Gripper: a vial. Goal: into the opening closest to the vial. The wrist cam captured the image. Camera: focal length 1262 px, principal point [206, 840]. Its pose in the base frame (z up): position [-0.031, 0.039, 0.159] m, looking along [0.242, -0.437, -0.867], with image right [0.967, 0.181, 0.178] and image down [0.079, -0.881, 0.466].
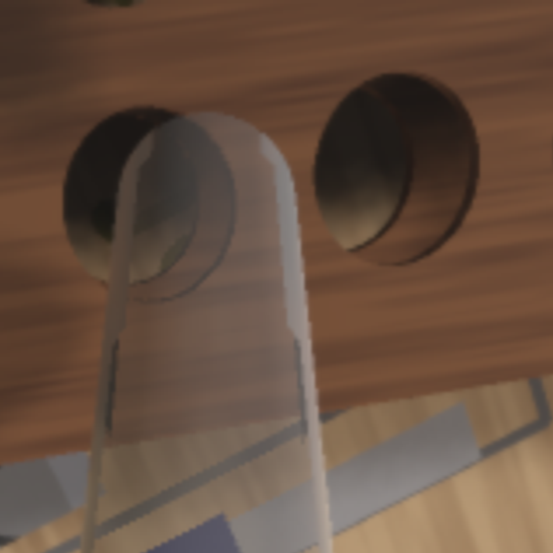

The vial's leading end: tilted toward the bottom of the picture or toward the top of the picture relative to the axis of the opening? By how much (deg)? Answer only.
21° up

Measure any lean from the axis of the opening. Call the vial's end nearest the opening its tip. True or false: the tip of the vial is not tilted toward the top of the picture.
False

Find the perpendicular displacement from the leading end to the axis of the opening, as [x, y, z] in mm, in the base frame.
[-2.6, -1.1, 0.0]

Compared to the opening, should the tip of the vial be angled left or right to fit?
Left.

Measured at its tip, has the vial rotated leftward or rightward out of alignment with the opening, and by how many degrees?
Rightward, 10°

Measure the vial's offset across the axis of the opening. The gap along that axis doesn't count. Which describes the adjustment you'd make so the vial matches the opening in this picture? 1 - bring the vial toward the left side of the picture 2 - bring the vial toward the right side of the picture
1

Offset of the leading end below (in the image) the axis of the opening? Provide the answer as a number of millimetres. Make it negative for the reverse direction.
-1

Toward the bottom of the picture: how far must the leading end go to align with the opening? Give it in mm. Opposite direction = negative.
1

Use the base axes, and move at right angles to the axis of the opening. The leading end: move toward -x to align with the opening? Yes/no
yes

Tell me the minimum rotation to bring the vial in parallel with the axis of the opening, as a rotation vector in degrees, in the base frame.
[-23, 6, 0]

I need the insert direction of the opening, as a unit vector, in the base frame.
[0.00, 0.00, -1.00]

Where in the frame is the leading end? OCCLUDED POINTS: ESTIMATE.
[206, 204]

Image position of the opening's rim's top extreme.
[148, 105]

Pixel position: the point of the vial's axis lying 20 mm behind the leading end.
[206, 328]

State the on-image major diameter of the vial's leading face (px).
165

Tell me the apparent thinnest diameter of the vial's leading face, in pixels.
159

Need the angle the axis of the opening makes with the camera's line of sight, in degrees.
8

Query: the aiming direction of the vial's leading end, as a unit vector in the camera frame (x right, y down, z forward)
[0.00, -0.76, 0.65]

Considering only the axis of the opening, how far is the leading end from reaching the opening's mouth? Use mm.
Hard to tell when looking along the axis: about 6 to 20 mm. A side view would help.

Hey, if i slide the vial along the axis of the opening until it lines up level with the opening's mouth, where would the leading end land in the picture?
[181, 200]
